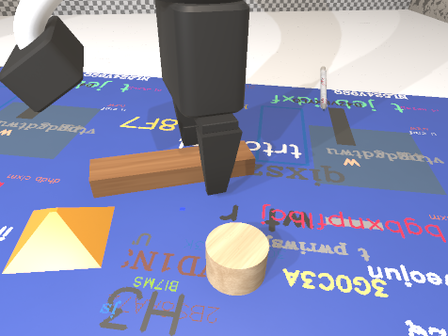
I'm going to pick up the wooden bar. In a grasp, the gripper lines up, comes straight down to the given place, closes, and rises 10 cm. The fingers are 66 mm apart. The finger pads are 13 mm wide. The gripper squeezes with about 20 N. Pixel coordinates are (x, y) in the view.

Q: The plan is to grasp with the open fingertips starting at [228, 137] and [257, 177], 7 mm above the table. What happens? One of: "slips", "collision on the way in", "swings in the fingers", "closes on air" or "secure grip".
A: secure grip
